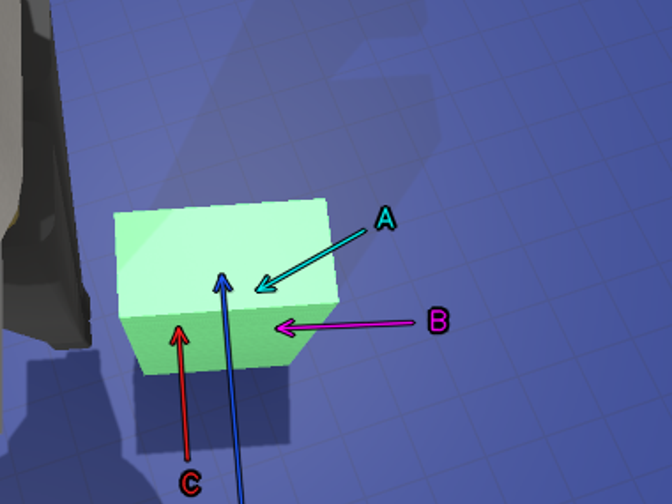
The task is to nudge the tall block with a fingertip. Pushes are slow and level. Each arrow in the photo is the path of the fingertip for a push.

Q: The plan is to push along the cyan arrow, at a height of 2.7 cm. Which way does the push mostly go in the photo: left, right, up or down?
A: left

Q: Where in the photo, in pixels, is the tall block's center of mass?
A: (218, 303)

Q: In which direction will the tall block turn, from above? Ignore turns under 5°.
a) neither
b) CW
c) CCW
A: a
